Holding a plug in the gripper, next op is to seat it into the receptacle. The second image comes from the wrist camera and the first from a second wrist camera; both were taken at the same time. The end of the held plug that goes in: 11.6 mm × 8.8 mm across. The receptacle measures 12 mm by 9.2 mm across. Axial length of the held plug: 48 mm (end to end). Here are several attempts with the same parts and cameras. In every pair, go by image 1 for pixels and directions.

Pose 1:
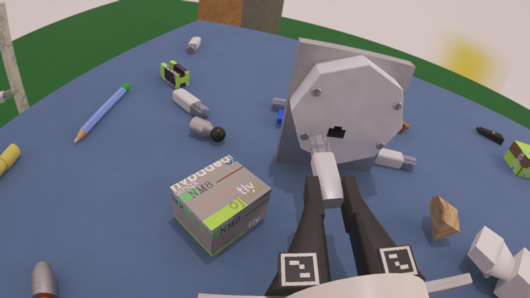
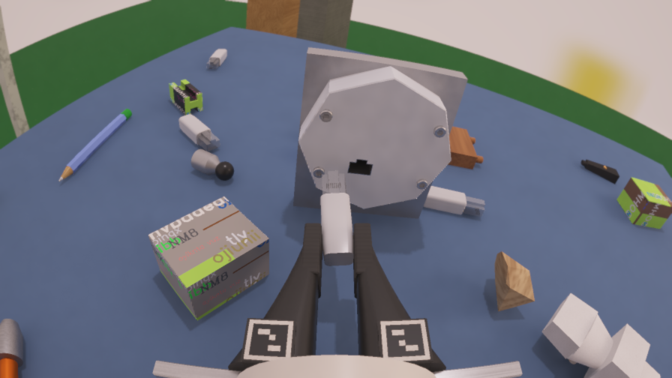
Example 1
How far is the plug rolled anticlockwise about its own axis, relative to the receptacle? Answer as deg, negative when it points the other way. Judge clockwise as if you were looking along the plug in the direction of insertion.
8

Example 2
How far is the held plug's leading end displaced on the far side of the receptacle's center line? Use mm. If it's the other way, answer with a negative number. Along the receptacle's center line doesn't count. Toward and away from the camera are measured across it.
-5

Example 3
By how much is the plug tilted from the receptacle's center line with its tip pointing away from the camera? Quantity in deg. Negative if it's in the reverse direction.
-10
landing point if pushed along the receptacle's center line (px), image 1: [316, 132]

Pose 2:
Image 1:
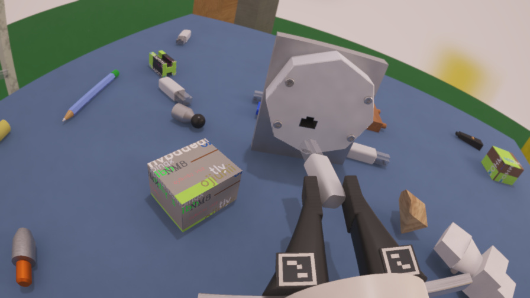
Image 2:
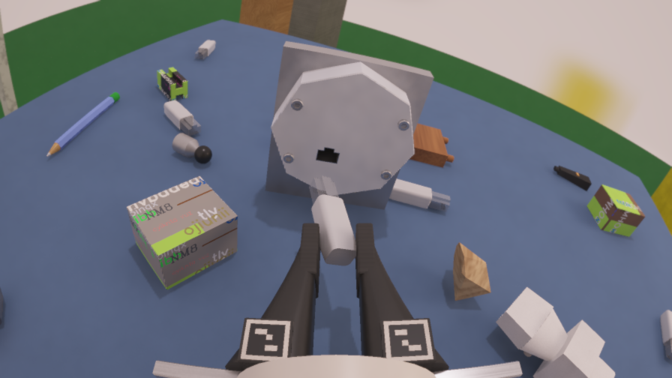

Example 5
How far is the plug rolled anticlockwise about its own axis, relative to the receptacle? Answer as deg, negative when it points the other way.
-14

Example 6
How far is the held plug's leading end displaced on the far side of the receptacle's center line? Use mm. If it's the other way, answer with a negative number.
1

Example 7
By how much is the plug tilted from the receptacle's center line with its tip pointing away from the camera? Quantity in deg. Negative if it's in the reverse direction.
-6
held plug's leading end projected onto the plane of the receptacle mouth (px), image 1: [304, 125]
